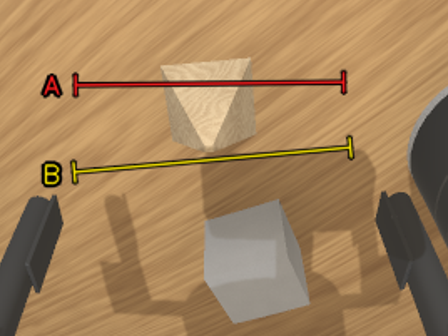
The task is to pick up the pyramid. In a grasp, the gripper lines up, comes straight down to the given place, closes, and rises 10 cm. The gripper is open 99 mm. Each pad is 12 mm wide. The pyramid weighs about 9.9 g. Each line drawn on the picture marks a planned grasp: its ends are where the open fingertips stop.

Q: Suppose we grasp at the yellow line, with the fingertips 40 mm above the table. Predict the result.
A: The fingers miss it, and close on air.
